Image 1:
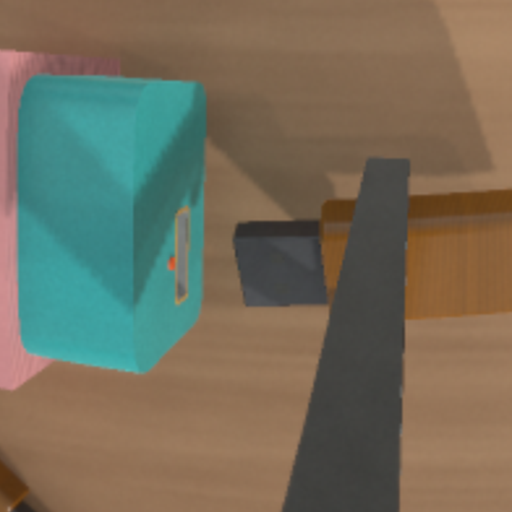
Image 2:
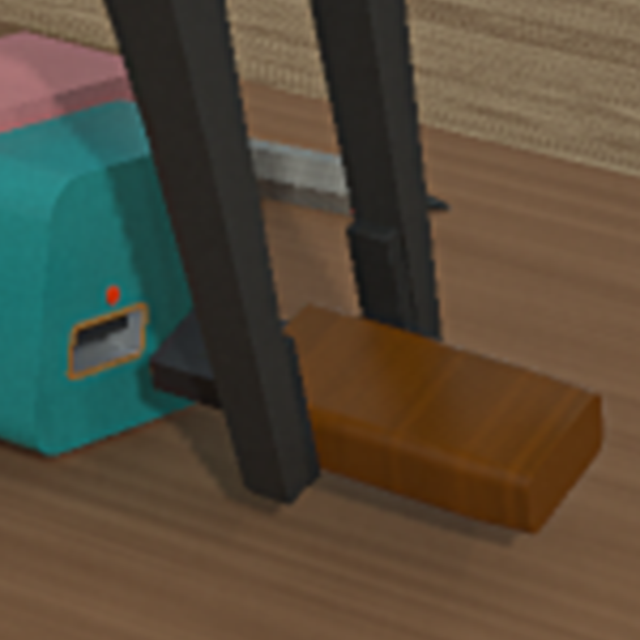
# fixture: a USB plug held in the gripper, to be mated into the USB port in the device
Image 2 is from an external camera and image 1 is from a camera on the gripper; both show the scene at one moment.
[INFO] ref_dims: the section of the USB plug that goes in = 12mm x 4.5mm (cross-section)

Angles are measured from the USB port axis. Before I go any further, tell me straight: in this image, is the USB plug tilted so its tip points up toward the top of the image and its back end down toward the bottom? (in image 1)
No
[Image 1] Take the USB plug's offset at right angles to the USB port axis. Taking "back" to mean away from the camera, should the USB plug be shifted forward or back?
back
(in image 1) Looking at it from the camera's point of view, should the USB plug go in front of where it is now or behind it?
behind
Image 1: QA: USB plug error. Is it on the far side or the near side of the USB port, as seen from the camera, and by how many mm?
Near side, 2.4 mm
